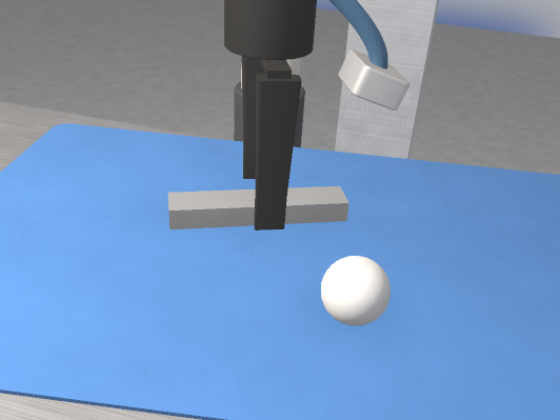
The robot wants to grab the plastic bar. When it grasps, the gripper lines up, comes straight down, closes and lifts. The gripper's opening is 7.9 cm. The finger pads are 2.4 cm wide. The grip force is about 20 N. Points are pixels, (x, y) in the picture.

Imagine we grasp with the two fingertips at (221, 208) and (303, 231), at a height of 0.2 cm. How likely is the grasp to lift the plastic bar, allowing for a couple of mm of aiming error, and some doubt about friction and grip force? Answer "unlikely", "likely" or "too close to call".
unlikely
